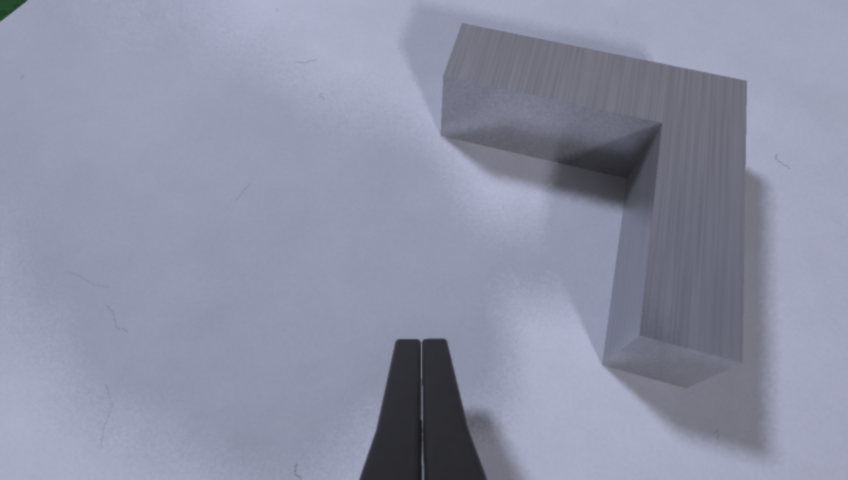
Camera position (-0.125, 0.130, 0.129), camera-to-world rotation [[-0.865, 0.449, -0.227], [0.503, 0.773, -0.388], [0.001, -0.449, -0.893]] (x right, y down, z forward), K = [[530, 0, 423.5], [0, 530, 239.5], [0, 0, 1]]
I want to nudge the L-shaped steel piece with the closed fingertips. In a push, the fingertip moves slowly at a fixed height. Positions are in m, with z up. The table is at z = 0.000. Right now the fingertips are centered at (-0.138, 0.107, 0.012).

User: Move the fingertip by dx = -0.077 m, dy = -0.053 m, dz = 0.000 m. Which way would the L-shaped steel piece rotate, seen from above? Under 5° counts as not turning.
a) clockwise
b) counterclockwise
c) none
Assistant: a
